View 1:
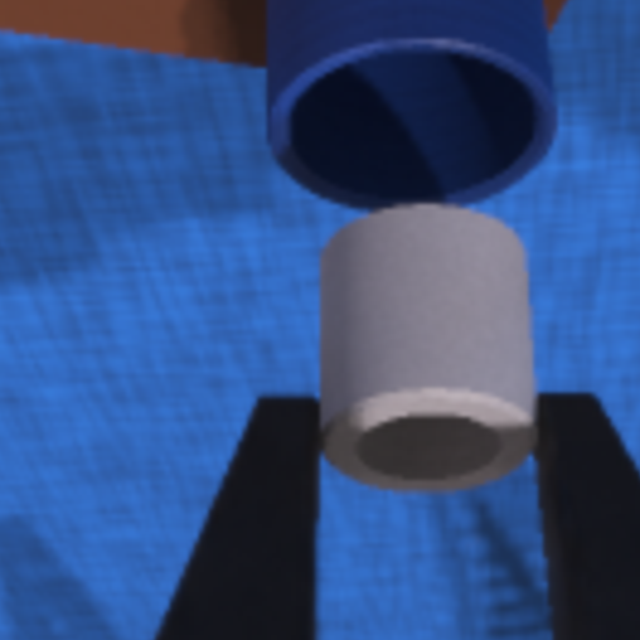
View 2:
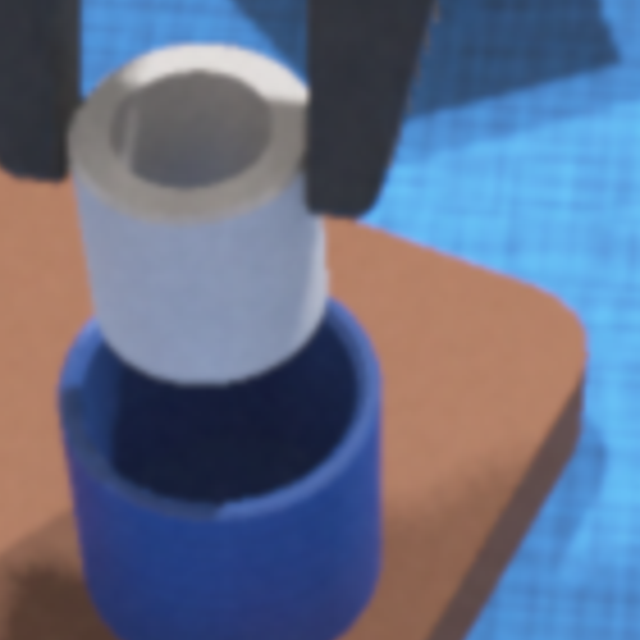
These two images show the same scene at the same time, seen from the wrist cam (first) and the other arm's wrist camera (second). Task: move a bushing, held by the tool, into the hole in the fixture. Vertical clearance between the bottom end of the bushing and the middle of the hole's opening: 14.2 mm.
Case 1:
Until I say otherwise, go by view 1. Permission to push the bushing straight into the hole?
Yes. It's lined up and straight, so push it straight in.
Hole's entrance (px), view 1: [412, 134]
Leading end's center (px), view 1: [422, 263]
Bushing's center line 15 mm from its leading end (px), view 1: [427, 404]
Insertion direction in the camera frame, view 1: [-0.02, -0.81, 0.58]
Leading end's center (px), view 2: [209, 292]
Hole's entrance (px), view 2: [218, 385]
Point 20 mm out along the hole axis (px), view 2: [205, 234]
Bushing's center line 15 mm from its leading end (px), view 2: [195, 167]
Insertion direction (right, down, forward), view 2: [0.09, 0.58, 0.81]
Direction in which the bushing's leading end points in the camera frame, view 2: [0.11, 0.60, 0.80]
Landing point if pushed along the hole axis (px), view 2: [218, 397]
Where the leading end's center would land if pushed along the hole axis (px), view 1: [415, 142]
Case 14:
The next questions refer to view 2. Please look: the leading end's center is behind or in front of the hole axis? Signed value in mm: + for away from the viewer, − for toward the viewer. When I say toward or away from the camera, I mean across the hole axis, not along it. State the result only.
-1.3
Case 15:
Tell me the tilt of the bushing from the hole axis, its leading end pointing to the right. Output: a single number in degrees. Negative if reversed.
1.0
